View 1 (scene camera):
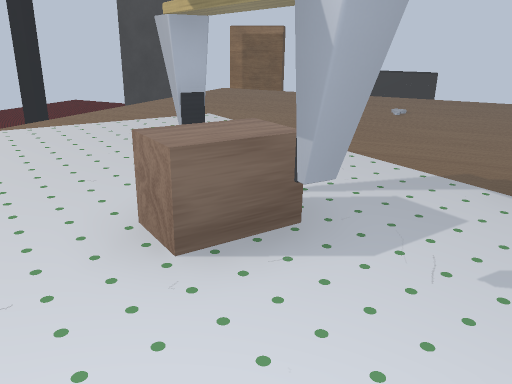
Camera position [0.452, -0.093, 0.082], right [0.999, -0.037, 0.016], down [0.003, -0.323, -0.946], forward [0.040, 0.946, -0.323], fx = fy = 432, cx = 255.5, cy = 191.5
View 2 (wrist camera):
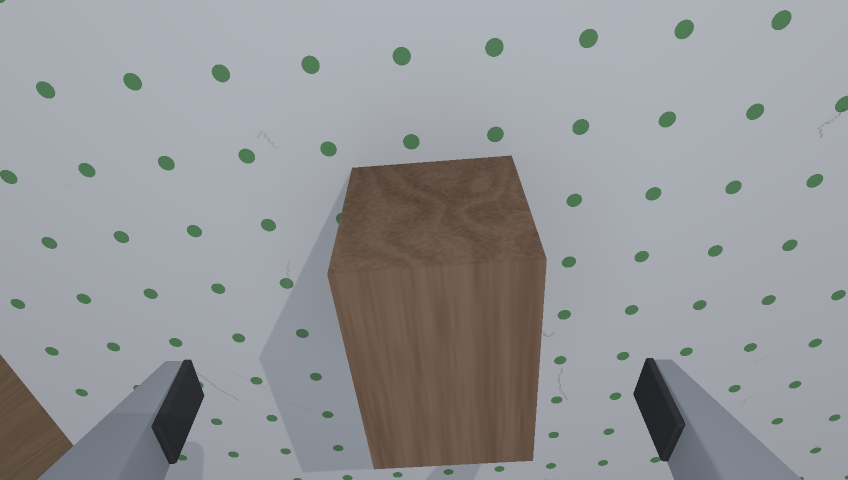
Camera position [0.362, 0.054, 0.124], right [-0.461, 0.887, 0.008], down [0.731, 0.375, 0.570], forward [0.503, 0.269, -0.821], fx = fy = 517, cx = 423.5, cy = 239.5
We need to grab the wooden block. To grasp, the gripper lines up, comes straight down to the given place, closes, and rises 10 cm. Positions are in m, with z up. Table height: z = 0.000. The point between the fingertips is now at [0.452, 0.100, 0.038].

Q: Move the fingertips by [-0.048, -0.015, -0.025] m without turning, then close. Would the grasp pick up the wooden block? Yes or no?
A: No

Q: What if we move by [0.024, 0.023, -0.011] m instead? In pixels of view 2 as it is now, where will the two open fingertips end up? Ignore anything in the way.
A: [269, 418] and [632, 417]
